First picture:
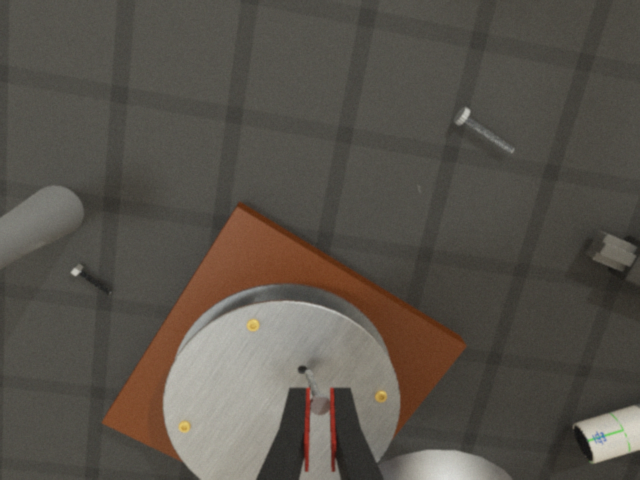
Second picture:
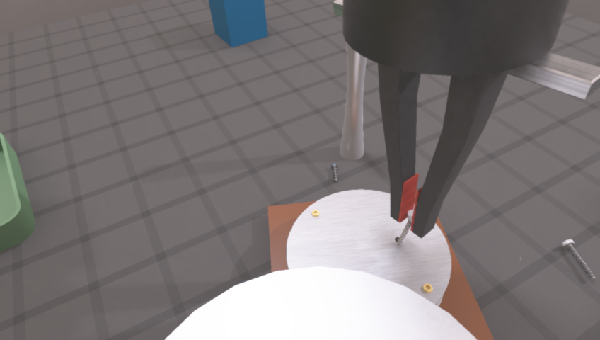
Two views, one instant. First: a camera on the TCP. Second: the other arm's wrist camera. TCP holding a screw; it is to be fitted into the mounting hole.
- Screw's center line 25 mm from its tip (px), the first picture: [319, 404]
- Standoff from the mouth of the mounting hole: 0.6 mm
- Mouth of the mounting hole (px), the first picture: [302, 369]
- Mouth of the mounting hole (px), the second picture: [398, 239]
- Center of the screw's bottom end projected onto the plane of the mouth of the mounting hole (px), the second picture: [399, 243]
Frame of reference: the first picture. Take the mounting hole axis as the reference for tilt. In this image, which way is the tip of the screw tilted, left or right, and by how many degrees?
Left, 8 degrees
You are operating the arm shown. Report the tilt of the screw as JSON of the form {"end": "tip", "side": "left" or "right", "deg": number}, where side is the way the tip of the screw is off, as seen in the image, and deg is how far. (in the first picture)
{"end": "tip", "side": "left", "deg": 8}
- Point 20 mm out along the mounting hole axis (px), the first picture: [303, 399]
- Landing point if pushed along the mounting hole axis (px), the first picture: [308, 372]
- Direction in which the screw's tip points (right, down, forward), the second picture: [-0.11, 0.69, 0.71]
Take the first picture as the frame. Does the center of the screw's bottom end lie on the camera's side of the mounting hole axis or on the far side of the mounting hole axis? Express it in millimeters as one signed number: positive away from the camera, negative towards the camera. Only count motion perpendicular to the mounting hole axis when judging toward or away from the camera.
1.2
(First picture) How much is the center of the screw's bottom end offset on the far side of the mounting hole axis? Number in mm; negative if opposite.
1.2
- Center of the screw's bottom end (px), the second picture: [399, 242]
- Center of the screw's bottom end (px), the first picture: [308, 372]
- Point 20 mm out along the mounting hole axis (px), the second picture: [402, 218]
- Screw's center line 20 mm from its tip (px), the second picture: [410, 221]
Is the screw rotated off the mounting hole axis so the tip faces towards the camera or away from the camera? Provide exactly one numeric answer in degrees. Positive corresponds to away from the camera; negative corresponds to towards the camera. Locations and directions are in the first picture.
6
